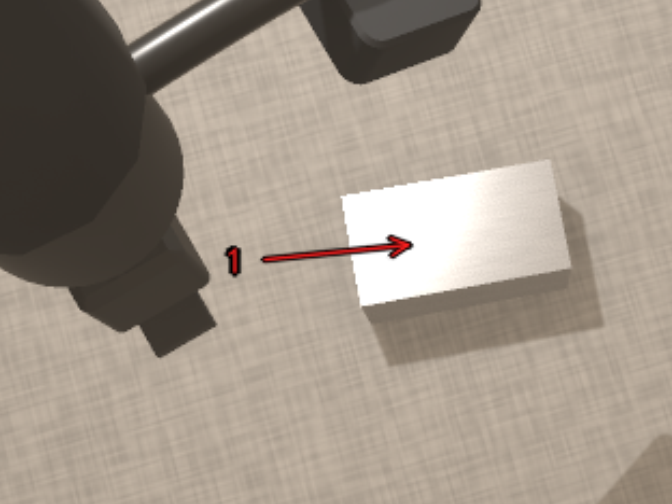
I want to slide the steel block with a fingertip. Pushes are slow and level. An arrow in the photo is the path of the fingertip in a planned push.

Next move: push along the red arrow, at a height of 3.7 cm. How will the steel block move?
It slides along with almost no turn.

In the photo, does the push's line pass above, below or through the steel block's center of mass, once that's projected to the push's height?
Through it

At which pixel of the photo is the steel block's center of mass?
[458, 244]

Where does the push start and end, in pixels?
From [264, 259] to [408, 245]
